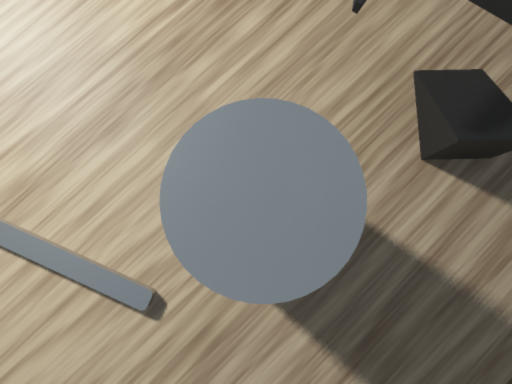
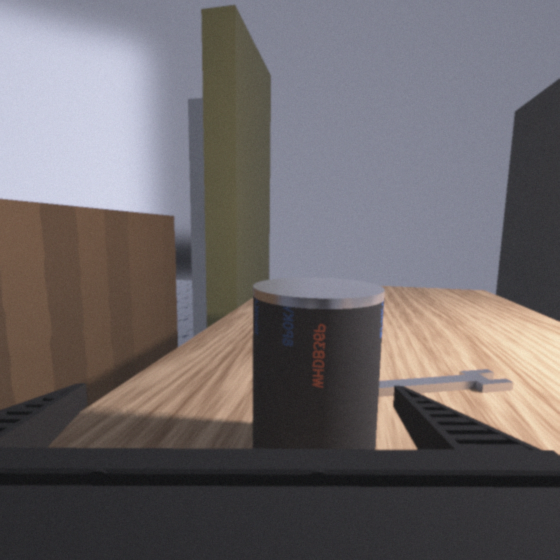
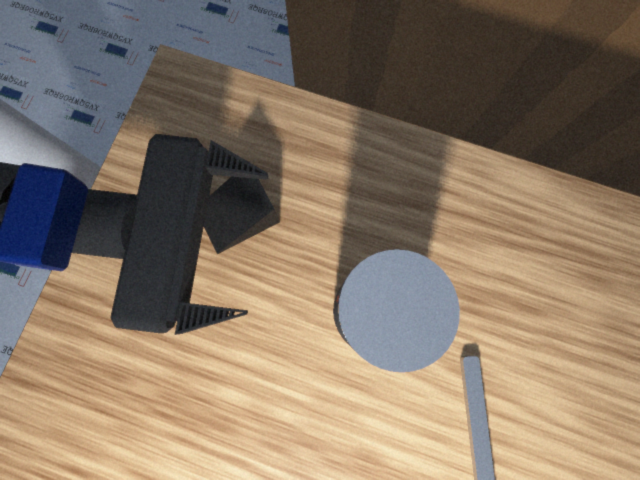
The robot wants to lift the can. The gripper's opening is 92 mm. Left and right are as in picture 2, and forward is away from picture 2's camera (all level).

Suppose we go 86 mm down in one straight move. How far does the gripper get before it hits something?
About 43 mm
